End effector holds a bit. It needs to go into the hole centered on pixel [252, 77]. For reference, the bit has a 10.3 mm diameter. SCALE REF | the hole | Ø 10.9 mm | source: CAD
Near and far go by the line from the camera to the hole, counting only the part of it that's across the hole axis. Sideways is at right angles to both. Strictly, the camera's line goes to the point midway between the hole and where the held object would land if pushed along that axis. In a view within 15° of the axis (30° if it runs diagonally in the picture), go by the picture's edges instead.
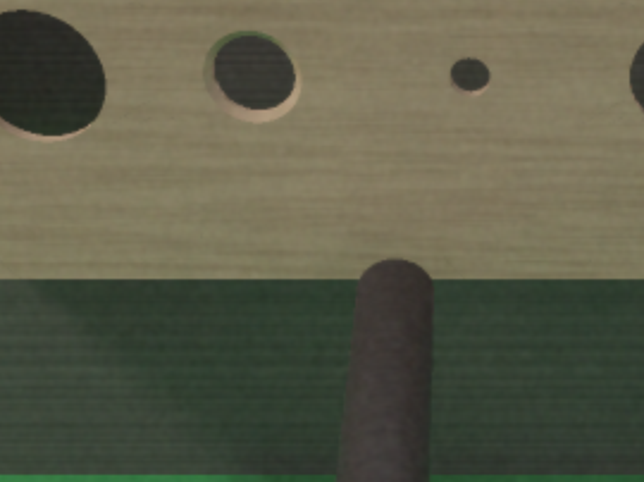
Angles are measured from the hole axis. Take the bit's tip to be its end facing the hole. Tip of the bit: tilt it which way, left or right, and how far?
6° to the right
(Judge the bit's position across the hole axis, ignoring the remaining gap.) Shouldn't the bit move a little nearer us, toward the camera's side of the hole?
Yes
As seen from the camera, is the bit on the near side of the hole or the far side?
far
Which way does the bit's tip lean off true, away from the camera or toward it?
Toward
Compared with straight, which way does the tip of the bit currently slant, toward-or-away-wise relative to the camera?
Toward the camera
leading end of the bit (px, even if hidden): [395, 286]
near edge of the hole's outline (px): [265, 41]
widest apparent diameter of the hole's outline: 85 px
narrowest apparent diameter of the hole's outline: 75 px
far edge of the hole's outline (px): [240, 112]
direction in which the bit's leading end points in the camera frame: [-0.08, -0.50, 0.86]
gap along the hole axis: 8 mm
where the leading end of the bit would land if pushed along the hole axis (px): [402, 258]
